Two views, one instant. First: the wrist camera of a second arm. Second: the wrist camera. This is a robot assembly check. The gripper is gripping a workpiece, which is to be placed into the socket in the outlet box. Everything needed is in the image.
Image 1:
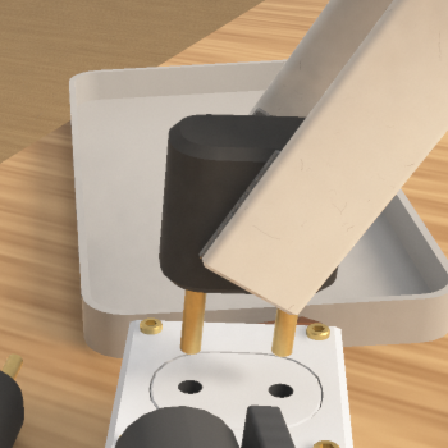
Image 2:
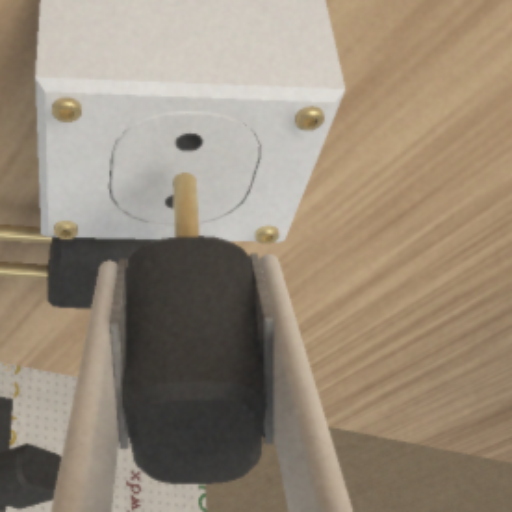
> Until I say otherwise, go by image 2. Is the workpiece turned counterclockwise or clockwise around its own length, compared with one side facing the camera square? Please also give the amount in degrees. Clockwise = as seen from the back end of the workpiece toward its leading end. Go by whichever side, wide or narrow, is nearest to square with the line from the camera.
0°
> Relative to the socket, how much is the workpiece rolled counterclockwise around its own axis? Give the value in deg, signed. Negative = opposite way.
9
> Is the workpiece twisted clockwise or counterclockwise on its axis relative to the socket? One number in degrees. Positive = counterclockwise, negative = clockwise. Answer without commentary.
9
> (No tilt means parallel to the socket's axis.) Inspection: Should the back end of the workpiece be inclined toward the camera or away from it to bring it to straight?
The back end should be inclined 5° away from the camera.
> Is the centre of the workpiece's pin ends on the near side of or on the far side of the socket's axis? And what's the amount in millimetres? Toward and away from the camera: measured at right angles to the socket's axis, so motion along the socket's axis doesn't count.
far side, 0.1 mm
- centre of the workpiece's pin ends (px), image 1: (235,351)
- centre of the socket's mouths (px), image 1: (235,388)
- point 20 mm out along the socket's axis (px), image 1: (237,307)
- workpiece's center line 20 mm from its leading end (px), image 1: (246,265)
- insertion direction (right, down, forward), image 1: [0.05, 0.85, 0.52]
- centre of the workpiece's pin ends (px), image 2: (186,212)
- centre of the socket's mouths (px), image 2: (183,173)
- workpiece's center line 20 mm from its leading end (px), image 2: (189,297)
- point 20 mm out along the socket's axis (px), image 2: (188,258)
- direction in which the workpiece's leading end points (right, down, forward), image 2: [0.00, -0.78, 0.62]
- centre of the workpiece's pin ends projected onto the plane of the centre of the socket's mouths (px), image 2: (183,173)
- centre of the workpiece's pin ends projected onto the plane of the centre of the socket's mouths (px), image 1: (234,389)
